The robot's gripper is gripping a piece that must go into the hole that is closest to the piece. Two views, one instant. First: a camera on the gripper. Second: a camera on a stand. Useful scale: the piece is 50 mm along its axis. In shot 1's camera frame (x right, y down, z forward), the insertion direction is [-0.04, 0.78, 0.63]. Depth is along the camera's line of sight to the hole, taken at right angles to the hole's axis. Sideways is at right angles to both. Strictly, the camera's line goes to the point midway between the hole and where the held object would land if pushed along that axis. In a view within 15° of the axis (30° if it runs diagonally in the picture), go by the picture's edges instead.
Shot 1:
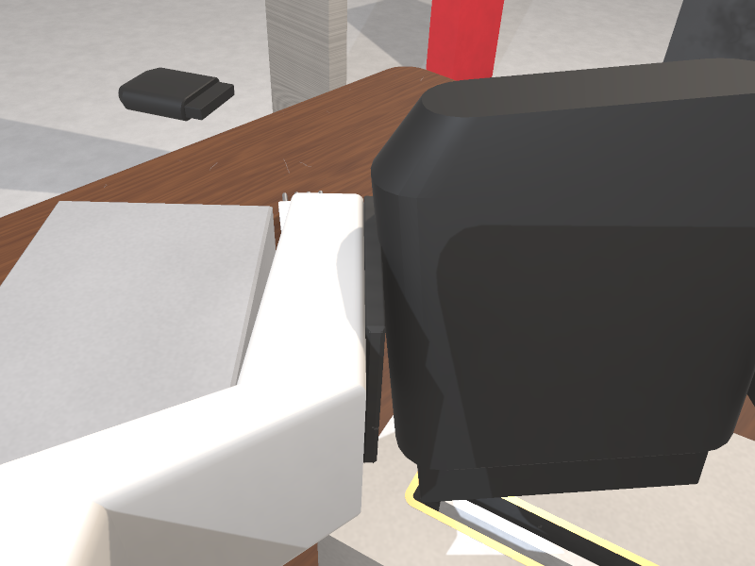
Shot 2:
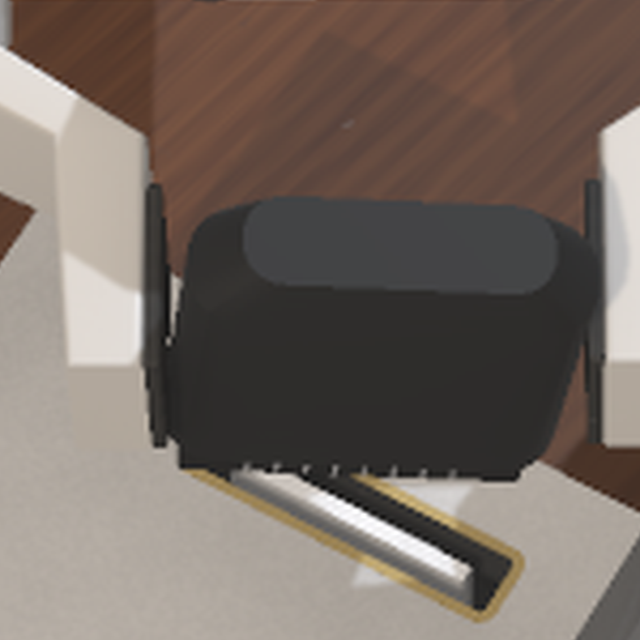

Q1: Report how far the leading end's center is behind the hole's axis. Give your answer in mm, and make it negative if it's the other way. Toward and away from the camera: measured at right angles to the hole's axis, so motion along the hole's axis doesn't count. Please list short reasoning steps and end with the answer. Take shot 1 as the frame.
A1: Shot 1: leading end at [552, 474], hole at [532, 535]
Shot 2: leading end at [348, 448], hole at [349, 510]
Let g be the gap along the axis, d the offset away from shot 1's camera, and s the offset to the right in shot 1
s ≈ -0.3 mm
In shot 1 it looks 7.9 mm out along the axis: 0.53 g + 0.85 d = 7.9
In shot 2 it looks 6.2 mm out along the axis: 0.44 g - 0.76 d + 0.48 s = 6.2
Solving: g = 14.7 mm, d = 0.1 mm
Answer: 0.1
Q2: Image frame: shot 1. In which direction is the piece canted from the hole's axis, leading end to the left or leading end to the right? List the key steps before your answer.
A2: Leading end at [552, 474]
50 mm back along its center line: [598, 89]
If it were straight, that would be at [688, 105]
The difference has a component of 91.5 px to the left
At about 13.0 px/mm, that's 91.5 / 13.0 = 7.0 mm
Its back end leans asin(7.0 / 50) = 8° that way, so its leading end points to the right
Answer: right
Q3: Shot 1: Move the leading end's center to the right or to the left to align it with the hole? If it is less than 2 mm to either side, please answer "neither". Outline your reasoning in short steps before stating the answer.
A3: Leading end at [552, 474], hole at [532, 535]
Gap along the axis ≈ 14.7 mm
Pushed straight in, it lands at [530, 533]
Its miss has a component of 1.9 px to the left
Scale that way ≈ 7.55 px/mm
Offset = 1.9 / 7.55 = 0.3 mm
Answer: neither
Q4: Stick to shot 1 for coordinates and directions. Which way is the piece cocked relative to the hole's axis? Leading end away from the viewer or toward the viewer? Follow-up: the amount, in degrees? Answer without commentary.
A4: 1° toward
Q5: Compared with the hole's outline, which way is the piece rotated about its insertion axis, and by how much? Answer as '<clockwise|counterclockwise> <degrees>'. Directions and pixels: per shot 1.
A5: counterclockwise 30
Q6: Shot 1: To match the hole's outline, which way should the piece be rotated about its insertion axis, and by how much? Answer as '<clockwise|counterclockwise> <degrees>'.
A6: clockwise 30
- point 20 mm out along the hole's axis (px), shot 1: [563, 451]
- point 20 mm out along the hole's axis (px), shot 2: [345, 421]
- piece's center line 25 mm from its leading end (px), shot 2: [373, 350]
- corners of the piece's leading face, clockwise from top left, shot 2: [177, 413], [518, 426], [519, 483], [176, 469]
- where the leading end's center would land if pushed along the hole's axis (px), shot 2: [351, 513]
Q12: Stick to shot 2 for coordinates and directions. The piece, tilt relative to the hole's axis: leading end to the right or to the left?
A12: left
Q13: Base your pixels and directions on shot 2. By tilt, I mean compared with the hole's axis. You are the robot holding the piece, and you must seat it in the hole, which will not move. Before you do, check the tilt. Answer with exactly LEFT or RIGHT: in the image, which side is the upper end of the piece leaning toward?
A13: RIGHT
